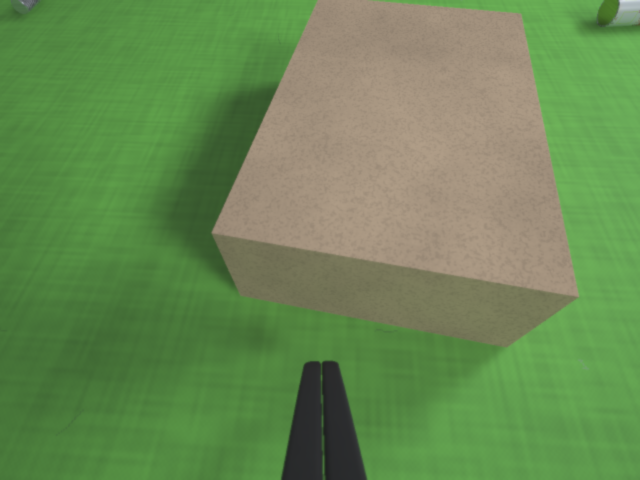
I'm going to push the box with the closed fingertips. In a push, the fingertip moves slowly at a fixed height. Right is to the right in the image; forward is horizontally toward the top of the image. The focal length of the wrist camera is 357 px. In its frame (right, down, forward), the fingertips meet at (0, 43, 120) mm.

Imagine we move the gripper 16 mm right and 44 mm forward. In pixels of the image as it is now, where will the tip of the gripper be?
(360, 254)

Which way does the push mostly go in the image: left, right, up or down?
up

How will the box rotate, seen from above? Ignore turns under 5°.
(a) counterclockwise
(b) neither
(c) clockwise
b
